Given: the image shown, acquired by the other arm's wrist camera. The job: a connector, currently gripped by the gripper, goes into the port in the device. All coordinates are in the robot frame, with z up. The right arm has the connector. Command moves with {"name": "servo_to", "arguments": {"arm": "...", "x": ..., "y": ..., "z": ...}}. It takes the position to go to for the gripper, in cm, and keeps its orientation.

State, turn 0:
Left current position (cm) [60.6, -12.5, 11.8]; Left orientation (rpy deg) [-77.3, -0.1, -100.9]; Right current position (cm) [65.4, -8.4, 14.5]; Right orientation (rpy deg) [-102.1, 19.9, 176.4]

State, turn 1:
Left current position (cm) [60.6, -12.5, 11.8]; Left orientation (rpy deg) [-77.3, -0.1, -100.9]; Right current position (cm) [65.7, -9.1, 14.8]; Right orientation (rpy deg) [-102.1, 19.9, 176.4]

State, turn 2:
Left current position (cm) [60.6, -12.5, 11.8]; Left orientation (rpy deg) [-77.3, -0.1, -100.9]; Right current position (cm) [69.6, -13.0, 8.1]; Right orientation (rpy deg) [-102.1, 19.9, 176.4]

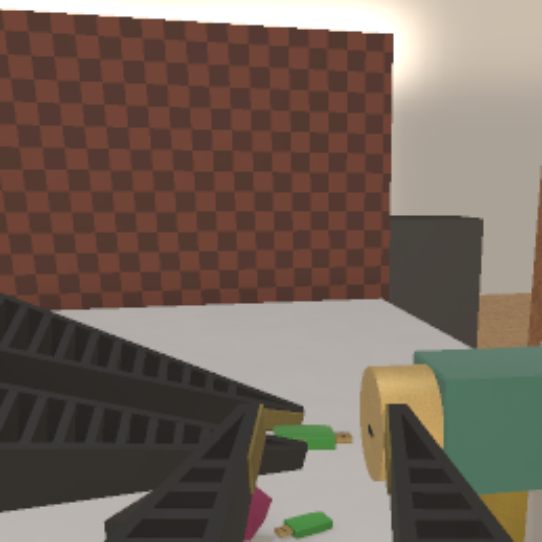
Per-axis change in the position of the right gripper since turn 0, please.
[4.2, -4.6, -6.4]
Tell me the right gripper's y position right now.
-13.0 cm
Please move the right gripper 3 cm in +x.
{"name": "servo_to", "arguments": {"arm": "right", "x": 72.6, "y": -13.0, "z": 8.1}}
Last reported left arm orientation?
[-77.3, -0.1, -100.9]
